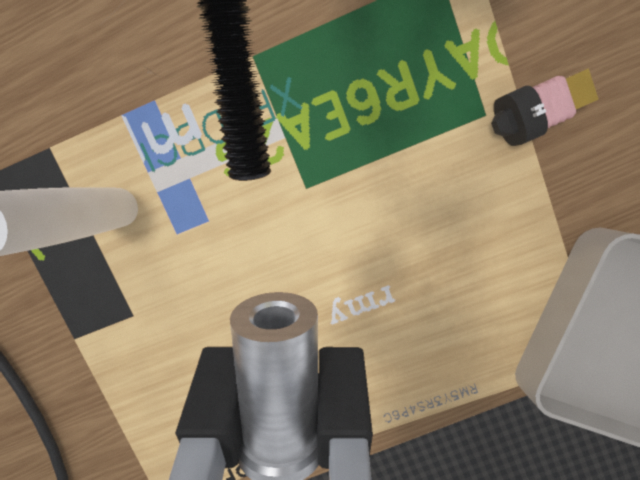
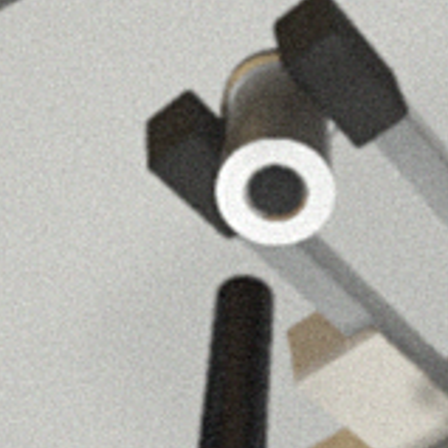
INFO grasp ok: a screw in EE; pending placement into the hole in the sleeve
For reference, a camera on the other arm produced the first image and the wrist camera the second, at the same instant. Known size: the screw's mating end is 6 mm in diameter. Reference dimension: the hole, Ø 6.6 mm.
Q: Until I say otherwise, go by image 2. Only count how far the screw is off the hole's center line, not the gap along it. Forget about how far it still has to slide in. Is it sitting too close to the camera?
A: No

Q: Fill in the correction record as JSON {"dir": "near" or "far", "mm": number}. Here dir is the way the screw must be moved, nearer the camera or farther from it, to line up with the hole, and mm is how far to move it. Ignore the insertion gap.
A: {"dir": "near", "mm": 0.9}

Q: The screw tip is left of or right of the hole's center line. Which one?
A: left

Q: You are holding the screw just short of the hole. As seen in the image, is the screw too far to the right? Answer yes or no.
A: No

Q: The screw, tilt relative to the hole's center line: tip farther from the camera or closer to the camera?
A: closer

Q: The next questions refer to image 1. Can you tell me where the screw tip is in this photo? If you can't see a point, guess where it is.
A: (250, 174)

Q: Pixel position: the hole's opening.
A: (274, 314)

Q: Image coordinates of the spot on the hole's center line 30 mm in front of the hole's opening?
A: (262, 110)

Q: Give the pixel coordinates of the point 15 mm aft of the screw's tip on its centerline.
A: (230, 50)

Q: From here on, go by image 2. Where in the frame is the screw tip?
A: (245, 296)

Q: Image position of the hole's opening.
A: (275, 193)

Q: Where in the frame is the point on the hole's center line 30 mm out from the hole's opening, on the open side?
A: (267, 337)

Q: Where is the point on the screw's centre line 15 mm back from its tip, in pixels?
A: (236, 401)

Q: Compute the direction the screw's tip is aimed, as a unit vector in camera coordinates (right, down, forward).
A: [0.02, -0.61, 0.79]

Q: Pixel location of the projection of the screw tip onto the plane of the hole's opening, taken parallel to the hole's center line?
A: (254, 198)

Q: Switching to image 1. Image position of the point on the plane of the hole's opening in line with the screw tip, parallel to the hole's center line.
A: (260, 310)
